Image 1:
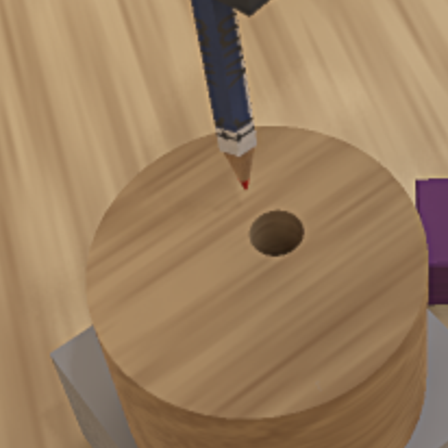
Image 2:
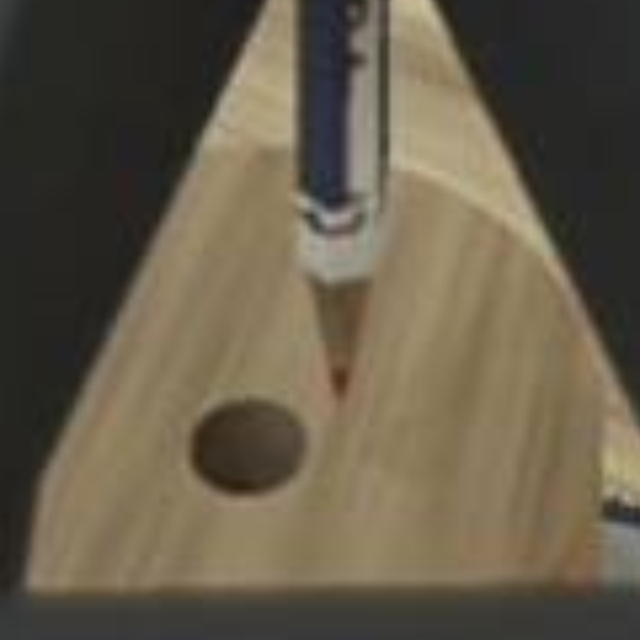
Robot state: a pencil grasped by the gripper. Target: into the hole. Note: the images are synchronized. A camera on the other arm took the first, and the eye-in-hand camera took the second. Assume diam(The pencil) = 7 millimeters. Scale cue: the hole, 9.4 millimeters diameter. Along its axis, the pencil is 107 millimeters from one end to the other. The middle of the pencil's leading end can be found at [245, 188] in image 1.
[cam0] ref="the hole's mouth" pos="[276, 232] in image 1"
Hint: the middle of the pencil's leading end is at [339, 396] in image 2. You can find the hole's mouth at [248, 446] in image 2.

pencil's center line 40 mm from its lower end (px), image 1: [217, 26]
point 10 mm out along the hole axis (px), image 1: [271, 198]
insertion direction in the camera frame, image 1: [0.05, 0.67, 0.74]
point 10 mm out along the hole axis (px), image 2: [246, 339]
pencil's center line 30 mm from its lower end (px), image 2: [343, 54]
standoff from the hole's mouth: 5.9 mm
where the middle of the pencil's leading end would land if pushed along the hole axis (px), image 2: [339, 458]
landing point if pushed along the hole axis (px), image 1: [249, 208]
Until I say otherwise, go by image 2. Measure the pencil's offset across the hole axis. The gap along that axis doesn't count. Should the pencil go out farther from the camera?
Yes
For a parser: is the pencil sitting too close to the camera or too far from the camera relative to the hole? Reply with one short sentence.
It is too close to the camera.
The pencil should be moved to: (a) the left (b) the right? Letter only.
a
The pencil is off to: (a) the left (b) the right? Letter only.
b
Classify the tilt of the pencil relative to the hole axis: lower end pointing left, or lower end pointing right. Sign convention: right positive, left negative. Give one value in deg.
-1
